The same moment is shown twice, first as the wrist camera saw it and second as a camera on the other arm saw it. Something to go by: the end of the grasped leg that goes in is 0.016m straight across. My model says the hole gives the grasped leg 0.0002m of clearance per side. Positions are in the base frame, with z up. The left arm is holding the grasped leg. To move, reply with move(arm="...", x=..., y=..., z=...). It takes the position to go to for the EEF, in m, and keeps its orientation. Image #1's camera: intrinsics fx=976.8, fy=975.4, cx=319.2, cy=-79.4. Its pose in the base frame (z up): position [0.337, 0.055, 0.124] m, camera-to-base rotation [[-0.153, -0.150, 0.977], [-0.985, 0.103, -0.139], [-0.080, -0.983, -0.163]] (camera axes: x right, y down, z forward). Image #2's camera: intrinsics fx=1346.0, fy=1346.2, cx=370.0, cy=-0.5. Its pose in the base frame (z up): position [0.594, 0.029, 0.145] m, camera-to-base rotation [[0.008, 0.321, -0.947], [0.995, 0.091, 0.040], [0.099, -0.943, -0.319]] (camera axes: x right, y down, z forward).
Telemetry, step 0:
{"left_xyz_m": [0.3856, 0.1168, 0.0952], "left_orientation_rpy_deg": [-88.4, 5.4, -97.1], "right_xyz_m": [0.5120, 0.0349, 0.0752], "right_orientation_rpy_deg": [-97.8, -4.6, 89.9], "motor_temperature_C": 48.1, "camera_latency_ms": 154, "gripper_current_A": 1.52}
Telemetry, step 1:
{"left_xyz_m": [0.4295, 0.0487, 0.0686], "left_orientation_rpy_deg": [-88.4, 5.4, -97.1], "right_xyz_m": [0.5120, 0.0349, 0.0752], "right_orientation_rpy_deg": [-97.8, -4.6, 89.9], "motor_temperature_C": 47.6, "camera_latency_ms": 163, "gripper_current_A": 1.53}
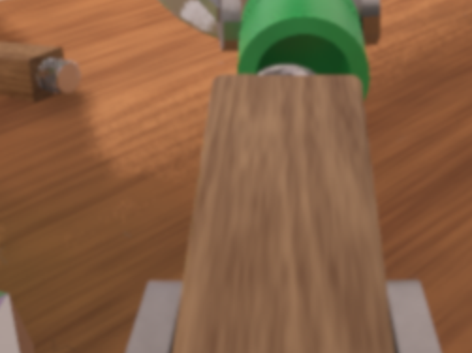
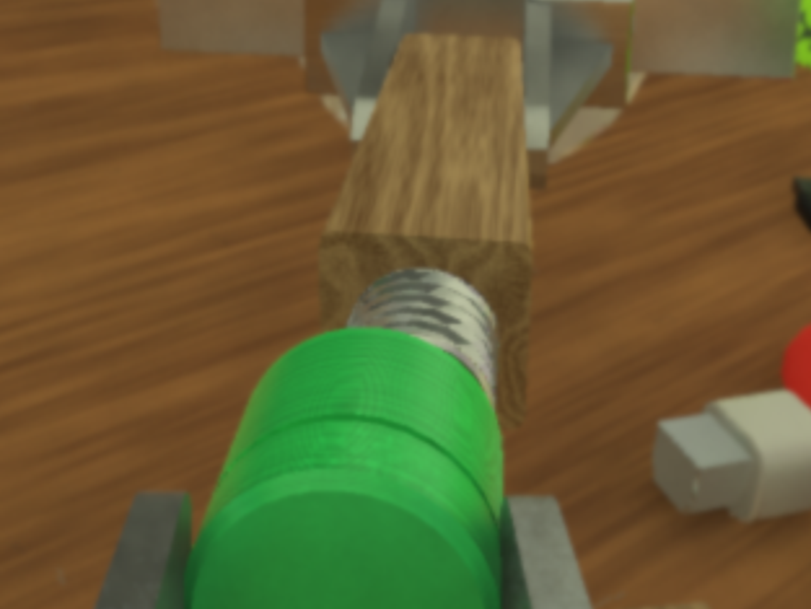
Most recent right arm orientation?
[-97.8, -4.6, 89.9]

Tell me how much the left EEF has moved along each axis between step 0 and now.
[0.0439, -0.0681, -0.0266]

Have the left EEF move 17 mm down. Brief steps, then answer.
Now at [0.4295, 0.0487, 0.0686]
Move by [0.0000, 0.0000, -0.0170]
x: 0.4295 + 0.0000 = 0.4295
y: 0.0487 + 0.0000 = 0.0487
z: 0.0686 - 0.0170 = 0.0516
Answer: move(arm="left", x=0.4295, y=0.0487, z=0.0516)

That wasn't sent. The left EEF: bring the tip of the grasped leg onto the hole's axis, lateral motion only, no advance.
move(arm="left", x=0.4291, y=0.0457, z=0.0692)
